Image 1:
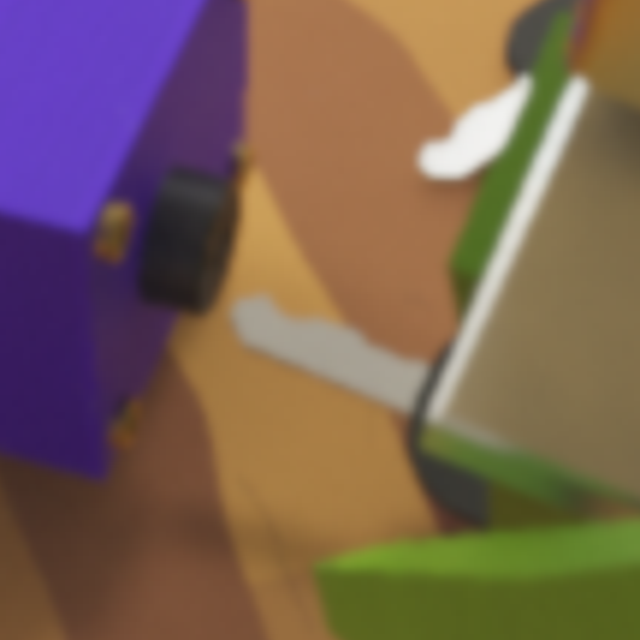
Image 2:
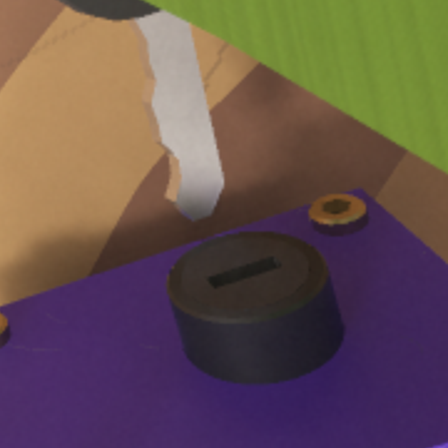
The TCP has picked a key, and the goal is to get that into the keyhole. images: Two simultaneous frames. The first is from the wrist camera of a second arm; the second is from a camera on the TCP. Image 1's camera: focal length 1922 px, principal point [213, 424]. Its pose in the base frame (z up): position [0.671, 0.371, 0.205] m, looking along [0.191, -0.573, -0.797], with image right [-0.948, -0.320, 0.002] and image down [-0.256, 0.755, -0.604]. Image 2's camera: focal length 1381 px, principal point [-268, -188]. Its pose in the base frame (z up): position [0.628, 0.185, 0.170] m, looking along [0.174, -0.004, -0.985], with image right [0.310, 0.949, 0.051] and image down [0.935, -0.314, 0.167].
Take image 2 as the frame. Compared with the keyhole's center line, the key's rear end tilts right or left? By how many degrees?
right, 3 deg

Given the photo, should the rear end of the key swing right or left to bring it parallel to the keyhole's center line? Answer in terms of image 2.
left

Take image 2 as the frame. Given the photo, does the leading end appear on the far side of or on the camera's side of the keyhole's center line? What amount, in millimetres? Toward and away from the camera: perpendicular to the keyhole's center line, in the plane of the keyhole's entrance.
far side, 10.7 mm

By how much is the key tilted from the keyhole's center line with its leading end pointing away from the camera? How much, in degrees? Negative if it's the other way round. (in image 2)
-8

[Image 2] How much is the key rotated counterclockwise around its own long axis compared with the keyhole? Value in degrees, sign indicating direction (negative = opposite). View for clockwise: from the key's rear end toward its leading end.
16
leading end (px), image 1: [234, 310]
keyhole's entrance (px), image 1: [222, 250]
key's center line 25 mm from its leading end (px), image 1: [418, 388]
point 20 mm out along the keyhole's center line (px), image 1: [381, 290]
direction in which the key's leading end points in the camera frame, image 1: [-0.91, -0.39, 0.15]
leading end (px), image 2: [197, 215]
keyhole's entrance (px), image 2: [244, 272]
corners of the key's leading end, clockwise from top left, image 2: [184, 216], [200, 210], [211, 214], [194, 220]
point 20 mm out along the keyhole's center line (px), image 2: [198, 109]
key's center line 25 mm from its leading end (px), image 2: [152, 11]
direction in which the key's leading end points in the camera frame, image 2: [0.23, 0.97, 0.06]
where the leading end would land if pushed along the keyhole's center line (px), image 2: [201, 227]
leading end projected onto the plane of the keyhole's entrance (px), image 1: [222, 307]
